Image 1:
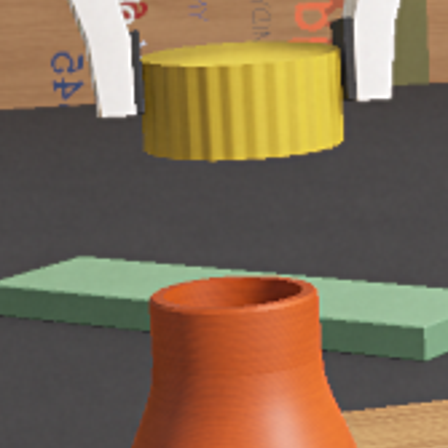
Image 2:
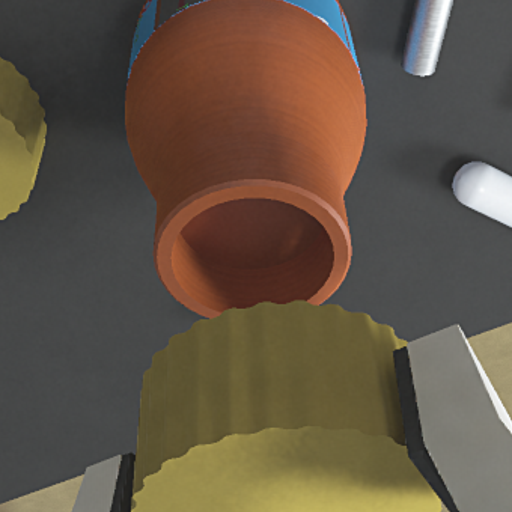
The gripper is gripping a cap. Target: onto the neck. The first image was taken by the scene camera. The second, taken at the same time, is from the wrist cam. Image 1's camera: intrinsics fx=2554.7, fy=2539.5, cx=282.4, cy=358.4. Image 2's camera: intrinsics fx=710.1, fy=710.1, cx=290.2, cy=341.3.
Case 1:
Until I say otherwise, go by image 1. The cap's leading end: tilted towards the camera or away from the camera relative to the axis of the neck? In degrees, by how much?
0°
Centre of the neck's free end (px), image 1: (233, 292)
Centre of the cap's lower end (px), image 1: (243, 144)
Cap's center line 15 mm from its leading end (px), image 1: (240, 80)
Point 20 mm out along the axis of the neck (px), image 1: (228, 208)
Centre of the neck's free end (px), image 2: (253, 262)
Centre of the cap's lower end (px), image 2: (282, 395)
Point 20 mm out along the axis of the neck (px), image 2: (257, 338)
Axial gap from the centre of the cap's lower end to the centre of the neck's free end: 34.8 mm
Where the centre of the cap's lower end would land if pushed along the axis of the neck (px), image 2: (271, 252)
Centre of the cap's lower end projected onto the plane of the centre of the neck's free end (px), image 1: (252, 290)
